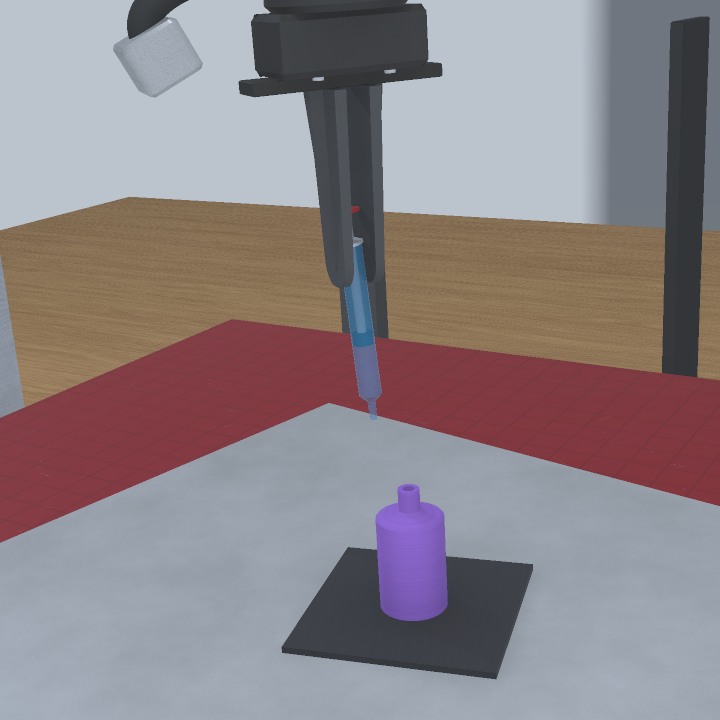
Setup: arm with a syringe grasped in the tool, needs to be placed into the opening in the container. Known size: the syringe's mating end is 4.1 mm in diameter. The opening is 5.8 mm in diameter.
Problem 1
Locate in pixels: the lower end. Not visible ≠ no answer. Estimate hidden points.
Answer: (373, 418)

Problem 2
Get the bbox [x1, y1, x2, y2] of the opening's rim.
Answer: [402, 485, 414, 491]

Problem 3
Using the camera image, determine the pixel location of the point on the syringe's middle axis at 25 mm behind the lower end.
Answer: (367, 369)

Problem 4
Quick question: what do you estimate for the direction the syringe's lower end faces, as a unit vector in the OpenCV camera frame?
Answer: [0.13, 0.96, 0.26]

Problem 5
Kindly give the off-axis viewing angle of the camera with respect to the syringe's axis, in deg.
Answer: 72

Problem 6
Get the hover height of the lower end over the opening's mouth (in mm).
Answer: 26.8

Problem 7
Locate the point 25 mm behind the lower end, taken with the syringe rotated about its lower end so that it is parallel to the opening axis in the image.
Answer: (371, 370)

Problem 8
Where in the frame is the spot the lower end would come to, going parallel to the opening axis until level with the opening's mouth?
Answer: (376, 469)

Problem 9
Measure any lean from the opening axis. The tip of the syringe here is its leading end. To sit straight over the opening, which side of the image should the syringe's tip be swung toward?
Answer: Left

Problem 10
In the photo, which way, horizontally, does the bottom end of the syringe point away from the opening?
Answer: Right

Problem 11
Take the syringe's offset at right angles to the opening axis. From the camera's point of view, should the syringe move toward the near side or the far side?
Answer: Toward the near side.

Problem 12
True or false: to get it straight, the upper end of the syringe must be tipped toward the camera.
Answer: True

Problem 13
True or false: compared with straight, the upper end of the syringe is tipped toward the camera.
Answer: False
